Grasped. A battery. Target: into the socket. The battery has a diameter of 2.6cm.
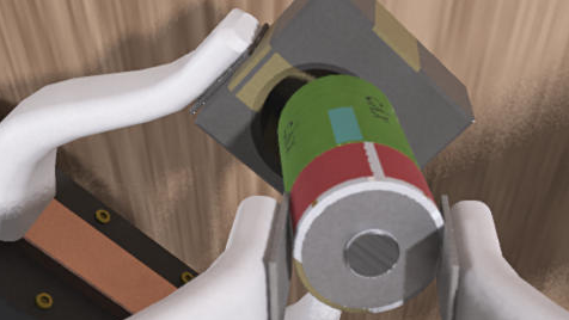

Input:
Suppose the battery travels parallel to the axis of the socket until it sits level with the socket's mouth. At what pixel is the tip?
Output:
(339, 118)
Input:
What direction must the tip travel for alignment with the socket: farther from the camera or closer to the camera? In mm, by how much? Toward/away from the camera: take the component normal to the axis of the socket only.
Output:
3.0 mm farther
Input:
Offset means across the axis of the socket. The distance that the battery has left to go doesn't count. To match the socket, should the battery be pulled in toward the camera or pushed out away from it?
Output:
Pushed out
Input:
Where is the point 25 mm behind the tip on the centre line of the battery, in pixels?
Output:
(352, 183)
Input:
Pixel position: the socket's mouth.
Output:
(318, 128)
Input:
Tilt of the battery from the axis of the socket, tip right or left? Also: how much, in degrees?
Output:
9° left
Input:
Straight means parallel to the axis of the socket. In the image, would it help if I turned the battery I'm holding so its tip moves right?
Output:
Yes
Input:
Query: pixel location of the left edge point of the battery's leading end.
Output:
(278, 125)
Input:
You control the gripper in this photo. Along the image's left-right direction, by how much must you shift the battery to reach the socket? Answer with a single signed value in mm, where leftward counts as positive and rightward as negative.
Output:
+4.4 mm
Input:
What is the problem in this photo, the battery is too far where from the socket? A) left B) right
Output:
B
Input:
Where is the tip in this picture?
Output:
(337, 130)
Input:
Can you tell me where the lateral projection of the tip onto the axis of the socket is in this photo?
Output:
(316, 140)
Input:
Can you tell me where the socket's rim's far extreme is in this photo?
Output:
(311, 180)
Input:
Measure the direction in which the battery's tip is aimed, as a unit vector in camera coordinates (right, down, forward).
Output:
[-0.18, -0.48, 0.86]
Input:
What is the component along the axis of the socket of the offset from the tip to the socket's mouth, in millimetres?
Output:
7.1
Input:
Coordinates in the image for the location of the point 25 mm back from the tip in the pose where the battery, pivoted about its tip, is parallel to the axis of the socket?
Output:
(332, 180)
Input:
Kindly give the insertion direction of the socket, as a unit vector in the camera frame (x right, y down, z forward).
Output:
[-0.02, -0.46, 0.89]
